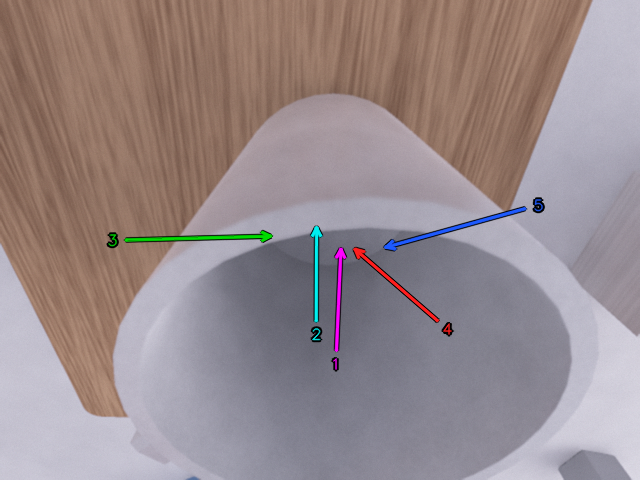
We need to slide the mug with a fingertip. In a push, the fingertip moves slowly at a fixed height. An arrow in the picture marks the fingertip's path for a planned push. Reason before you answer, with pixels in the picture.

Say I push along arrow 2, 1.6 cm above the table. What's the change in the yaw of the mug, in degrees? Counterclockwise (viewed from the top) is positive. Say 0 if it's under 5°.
Center of mass: (319, 254)
Path: (316, 320) to (316, 227)
Looking along the push, its line passes 0.1 cm left of the center of mass.
That leaves almost no lever to turn it.
Answer: 0
